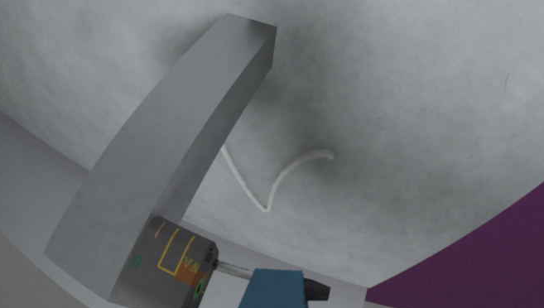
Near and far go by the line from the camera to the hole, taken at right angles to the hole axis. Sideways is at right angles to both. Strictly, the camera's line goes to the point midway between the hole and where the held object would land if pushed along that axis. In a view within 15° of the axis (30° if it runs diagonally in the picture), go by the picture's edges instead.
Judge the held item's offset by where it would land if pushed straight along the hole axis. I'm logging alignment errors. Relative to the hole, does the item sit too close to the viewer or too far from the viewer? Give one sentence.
It sits too far from the viewer.
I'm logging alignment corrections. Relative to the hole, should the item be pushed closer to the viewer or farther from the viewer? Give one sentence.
It should be pushed closer to the viewer.
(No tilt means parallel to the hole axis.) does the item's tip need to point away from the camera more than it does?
no
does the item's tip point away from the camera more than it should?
yes
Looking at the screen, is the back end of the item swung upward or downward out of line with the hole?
upward
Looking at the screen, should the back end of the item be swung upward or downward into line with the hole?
downward
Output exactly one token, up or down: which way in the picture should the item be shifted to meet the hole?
down
